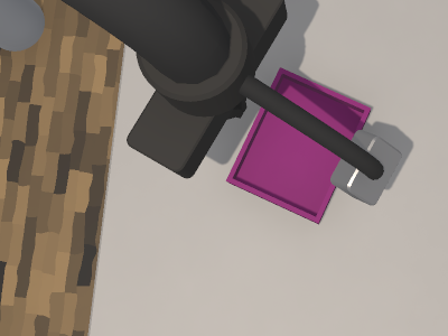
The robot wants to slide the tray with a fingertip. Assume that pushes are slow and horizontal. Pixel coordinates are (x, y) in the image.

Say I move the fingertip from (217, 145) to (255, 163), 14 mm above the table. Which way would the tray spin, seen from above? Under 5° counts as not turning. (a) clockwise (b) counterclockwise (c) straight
b
